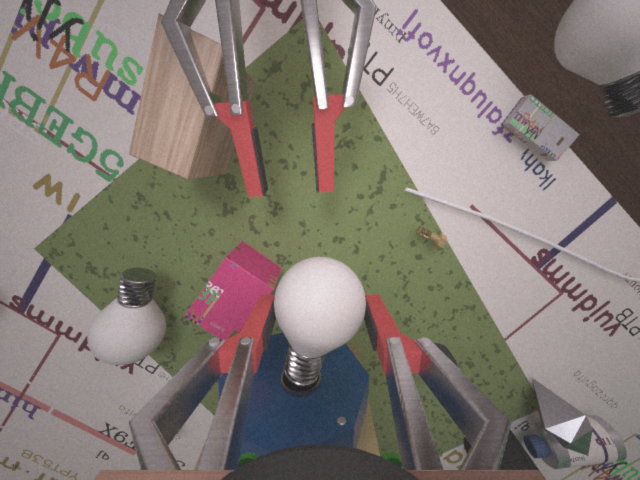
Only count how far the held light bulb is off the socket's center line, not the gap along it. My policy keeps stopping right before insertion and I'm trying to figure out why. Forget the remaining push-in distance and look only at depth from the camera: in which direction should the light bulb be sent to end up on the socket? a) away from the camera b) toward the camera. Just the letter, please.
a
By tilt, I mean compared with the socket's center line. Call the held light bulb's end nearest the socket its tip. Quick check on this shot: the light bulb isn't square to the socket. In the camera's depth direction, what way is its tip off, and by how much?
Away from the camera, 4°
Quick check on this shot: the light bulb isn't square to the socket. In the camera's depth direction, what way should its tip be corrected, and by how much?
Toward the camera, 4°
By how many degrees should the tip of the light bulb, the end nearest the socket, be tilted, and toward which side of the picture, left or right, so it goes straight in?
13° to the right
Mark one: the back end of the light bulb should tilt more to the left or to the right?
left
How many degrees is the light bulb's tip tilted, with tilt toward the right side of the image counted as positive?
-13°
